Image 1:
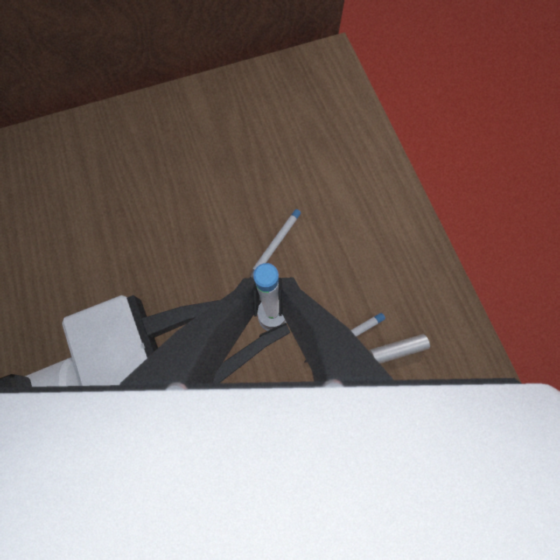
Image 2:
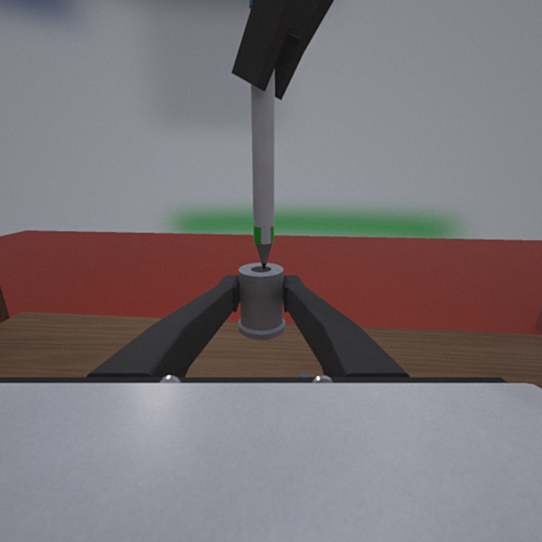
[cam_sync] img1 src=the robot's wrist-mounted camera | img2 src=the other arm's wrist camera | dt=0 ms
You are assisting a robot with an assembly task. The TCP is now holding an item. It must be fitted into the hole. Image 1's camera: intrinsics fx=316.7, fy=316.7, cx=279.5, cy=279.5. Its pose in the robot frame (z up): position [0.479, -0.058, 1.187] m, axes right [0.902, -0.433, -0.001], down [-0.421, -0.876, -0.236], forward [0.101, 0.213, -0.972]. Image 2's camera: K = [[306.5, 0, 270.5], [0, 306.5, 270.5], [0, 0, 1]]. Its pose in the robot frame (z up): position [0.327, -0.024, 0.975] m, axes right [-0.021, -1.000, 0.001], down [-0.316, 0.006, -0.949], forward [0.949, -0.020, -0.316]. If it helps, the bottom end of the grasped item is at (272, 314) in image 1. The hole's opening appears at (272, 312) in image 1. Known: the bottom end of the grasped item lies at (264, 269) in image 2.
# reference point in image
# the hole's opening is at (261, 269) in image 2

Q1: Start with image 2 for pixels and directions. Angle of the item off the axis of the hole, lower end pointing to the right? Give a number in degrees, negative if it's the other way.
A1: 0.0
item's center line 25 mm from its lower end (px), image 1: (271, 309)
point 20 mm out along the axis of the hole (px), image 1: (271, 308)
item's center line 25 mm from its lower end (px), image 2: (263, 223)
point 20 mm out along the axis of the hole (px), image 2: (260, 233)
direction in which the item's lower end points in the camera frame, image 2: [0.00, 0.95, 0.31]
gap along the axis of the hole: 0.1 mm
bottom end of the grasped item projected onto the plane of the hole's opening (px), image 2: (264, 269)
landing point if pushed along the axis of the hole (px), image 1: (272, 314)
